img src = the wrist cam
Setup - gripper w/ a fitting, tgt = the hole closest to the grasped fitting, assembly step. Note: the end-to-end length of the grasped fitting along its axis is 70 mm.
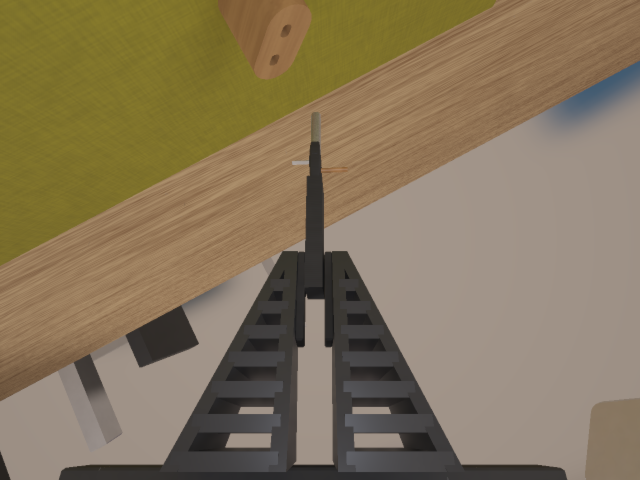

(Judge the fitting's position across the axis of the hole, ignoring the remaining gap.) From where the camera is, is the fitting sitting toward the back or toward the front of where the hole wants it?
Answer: front
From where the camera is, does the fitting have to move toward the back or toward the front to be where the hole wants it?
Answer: back
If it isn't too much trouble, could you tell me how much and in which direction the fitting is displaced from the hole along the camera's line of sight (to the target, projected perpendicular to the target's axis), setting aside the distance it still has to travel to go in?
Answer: 2.9 mm toward the camera
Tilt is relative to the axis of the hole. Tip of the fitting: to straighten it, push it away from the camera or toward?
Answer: Toward
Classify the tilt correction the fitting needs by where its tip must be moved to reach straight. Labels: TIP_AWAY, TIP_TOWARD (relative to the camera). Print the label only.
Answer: TIP_TOWARD
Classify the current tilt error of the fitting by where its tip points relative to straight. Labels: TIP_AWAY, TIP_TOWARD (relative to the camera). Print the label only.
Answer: TIP_AWAY
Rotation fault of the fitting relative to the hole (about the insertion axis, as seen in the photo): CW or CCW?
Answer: CCW
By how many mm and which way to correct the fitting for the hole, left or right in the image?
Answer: 3.0 mm left
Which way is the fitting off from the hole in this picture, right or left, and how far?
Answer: Right, 3.0 mm
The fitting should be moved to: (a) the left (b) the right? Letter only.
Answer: a
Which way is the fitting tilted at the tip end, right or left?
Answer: Right
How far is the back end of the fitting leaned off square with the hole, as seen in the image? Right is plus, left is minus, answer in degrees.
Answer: -21°
